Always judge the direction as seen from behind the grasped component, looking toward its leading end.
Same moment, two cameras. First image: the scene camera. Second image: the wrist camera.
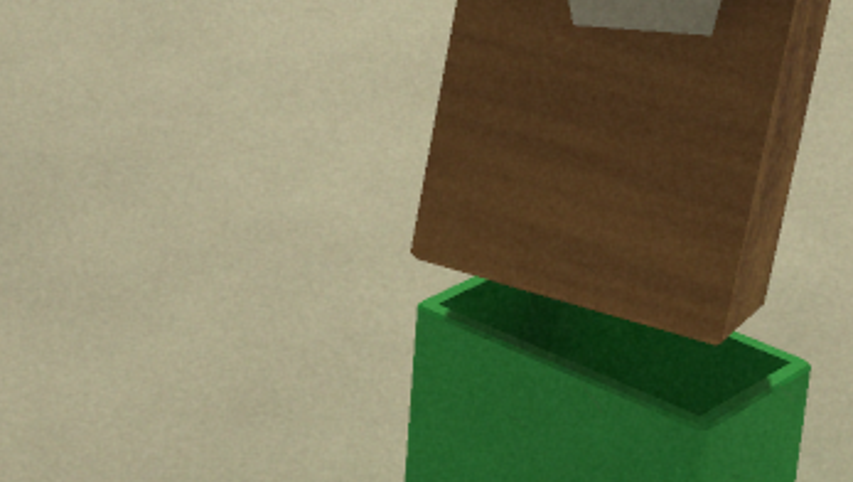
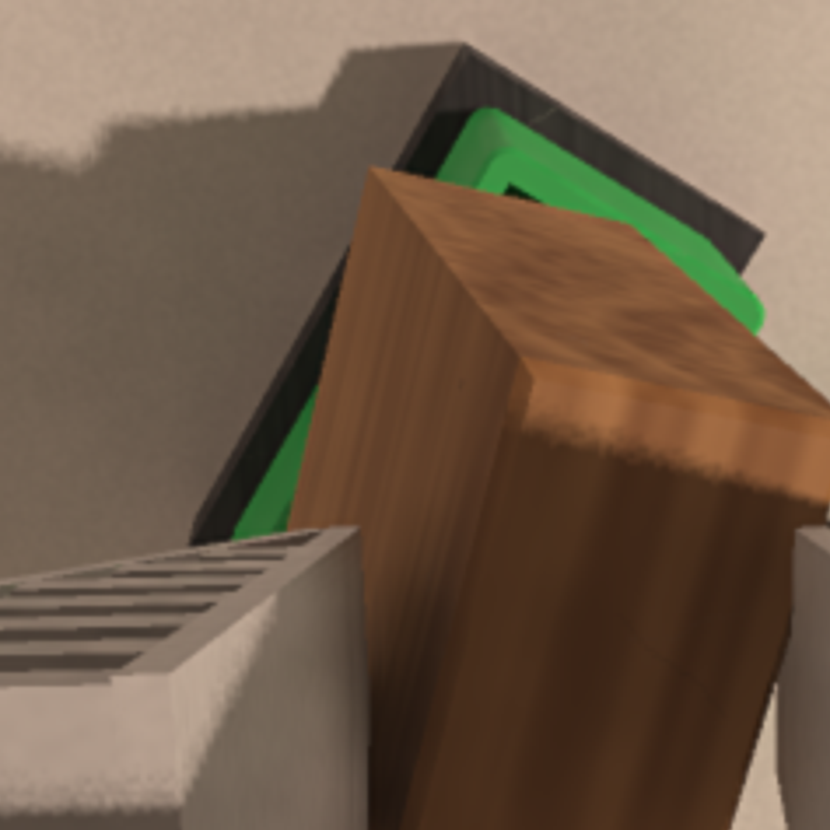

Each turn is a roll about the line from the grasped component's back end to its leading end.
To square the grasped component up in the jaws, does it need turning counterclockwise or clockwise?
Counterclockwise
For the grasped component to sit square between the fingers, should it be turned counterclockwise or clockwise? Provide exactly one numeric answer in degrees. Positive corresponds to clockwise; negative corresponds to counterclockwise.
-16
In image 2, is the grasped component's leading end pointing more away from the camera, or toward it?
Away
